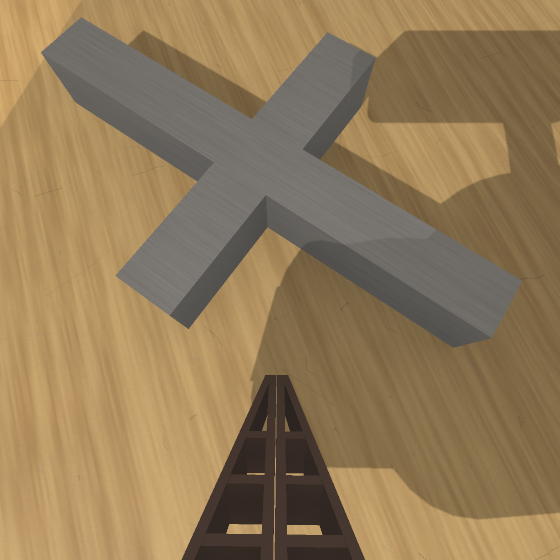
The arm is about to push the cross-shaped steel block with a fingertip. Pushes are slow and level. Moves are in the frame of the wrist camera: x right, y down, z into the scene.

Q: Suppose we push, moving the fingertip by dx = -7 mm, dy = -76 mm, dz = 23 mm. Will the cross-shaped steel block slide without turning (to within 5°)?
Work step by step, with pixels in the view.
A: The push goes from [276, 388] to [254, 128].
In the view, it goes mostly up.
The center of mass is at [260, 176]. Projected to the push's height, it's at [259, 172].
The push's line passes through the center of mass.
Pushing up, through the center of mass, slides it with almost no turn.
Answer: Yes.
